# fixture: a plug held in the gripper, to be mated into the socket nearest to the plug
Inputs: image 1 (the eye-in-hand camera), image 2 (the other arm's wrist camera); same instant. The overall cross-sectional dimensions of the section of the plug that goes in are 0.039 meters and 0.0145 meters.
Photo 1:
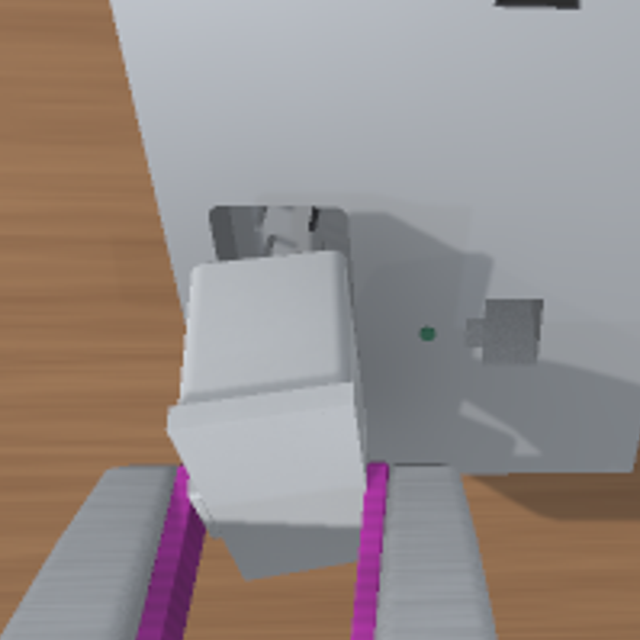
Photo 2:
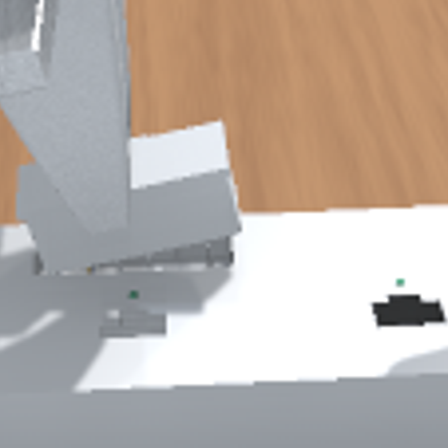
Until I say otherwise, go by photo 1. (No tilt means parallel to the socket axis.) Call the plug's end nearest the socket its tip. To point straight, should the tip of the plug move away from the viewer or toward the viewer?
away

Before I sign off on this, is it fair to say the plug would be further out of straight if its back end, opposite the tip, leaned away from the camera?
Yes

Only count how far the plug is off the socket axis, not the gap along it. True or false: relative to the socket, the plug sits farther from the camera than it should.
False

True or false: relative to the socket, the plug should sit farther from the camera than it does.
True

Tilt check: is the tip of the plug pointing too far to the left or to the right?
left

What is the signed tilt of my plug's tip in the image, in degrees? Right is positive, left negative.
-11°

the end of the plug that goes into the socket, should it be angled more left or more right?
right
